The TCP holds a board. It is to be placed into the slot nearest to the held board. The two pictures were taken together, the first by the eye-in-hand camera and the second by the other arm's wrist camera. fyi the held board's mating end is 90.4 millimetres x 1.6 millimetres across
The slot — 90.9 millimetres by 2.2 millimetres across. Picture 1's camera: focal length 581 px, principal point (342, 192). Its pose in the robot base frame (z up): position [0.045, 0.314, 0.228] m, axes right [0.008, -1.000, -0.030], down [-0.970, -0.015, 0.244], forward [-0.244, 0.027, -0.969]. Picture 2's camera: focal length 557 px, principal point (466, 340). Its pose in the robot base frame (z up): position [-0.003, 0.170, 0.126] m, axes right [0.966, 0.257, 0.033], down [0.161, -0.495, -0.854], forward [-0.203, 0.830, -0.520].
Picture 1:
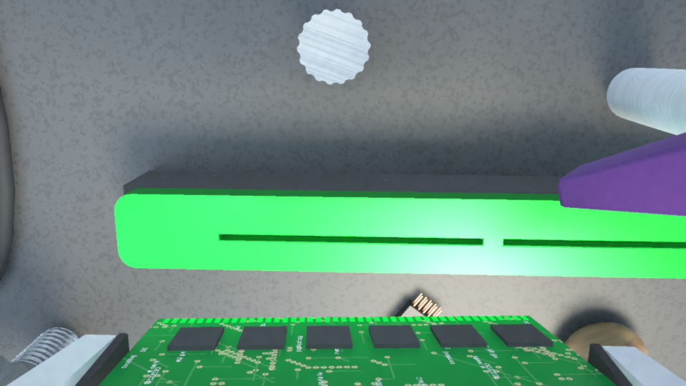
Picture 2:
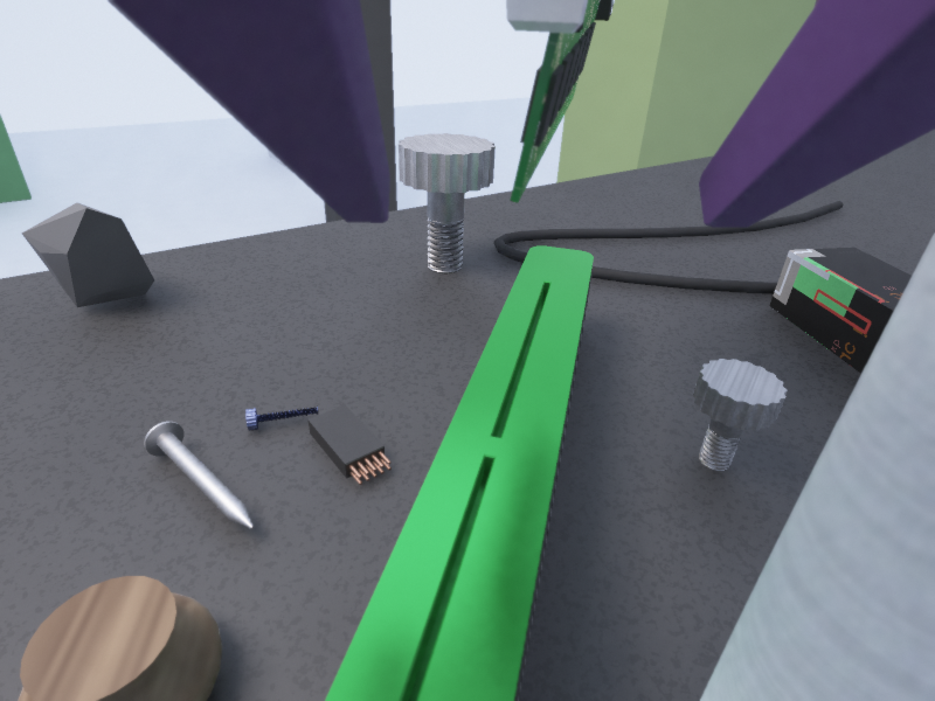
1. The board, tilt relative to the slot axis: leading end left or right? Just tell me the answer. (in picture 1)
left
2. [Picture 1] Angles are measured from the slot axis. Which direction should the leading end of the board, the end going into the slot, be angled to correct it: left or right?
right
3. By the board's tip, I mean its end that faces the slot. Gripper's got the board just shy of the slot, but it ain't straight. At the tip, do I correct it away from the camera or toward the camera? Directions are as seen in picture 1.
Toward
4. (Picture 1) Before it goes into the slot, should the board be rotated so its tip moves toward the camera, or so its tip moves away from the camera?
It should be rotated so its tip moves toward the camera.
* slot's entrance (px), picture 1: (350, 239)
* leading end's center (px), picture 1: (346, 320)
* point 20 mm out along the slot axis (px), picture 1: (349, 260)
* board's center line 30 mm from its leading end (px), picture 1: (355, 366)
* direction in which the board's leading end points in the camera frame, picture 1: [-0.05, -0.08, 1.00]
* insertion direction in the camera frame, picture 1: [0.03, -0.24, 0.97]
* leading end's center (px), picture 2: (549, 136)
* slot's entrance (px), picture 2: (527, 342)
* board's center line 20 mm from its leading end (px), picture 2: (572, 50)
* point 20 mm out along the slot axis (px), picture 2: (533, 283)
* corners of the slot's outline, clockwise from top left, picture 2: (544, 283), (549, 284), (502, 432), (493, 431)
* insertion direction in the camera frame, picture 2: [-0.03, 0.85, 0.52]
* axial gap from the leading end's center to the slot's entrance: 60.7 mm
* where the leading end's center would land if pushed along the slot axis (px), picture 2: (527, 342)
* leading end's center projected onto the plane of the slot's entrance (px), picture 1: (350, 239)
